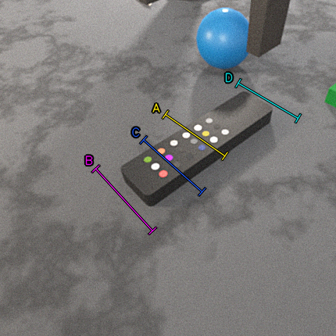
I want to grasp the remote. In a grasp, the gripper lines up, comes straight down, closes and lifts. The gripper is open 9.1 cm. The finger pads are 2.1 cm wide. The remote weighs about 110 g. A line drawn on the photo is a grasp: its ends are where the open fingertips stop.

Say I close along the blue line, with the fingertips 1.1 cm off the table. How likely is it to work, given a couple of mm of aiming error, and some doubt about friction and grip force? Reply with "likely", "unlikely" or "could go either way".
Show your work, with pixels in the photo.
Open fingertips: [143, 139] and [202, 191]
Way in: clear.
The fingers overlap it by 0.7 cm from their tips.
Width at the pads: 4.5 cm
Once gripped, the pads press on it head-on.
Weight: about 110 g
Center of mass: [203, 142], 4.4 cm horizontally from the middle of where it's gripped
The pads can hold that.
Answer: likely
